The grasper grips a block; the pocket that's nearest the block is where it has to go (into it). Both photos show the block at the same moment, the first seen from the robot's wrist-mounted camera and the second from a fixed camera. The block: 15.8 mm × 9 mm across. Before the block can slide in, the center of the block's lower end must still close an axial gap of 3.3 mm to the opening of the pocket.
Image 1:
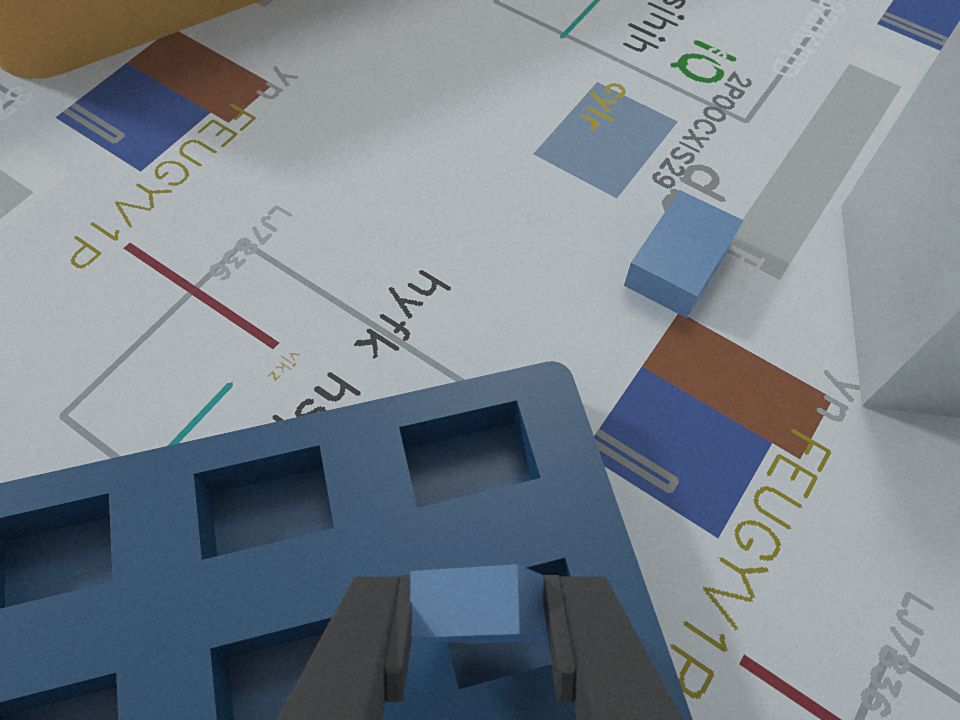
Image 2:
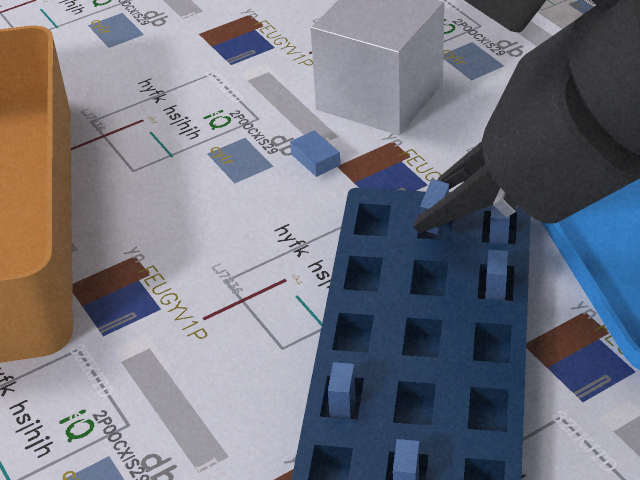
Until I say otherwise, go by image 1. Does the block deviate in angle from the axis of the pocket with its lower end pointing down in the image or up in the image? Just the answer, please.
Up
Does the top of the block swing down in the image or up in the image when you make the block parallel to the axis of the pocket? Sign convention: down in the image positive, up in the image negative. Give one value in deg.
-7
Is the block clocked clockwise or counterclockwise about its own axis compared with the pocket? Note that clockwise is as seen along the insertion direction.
Clockwise
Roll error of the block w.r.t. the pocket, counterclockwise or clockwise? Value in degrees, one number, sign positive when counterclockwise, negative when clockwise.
-14
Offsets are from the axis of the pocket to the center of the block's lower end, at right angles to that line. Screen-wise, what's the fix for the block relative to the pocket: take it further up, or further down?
Take it further down on the screen.
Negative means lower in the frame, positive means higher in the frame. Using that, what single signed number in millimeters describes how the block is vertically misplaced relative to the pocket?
+1 mm
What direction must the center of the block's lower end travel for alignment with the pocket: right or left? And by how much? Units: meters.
0.000 m
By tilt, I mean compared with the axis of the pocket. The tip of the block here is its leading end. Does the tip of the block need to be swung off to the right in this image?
No.
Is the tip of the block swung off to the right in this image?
Yes.
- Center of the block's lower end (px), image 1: (513, 612)
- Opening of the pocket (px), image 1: (513, 620)
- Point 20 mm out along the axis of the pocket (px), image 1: (520, 594)
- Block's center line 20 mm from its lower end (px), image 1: (472, 603)
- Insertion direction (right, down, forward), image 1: [-0.01, 0.47, 0.88]
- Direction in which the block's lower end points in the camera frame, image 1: [0.32, 0.34, 0.88]
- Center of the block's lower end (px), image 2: (434, 218)
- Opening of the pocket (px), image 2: (435, 223)
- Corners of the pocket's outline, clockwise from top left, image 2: (421, 207), (453, 208), (450, 240), (417, 238)
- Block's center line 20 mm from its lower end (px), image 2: (434, 199)
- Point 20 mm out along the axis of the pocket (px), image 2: (436, 192)
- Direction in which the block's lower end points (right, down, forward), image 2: [0.07, 0.44, 0.89]
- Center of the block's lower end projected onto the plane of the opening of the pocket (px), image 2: (434, 223)
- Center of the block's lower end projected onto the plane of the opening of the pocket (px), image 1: (512, 616)
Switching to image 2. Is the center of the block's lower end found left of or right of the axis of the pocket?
Left
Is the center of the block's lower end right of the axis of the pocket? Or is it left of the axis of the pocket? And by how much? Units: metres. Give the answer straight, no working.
Left, 0.001 m
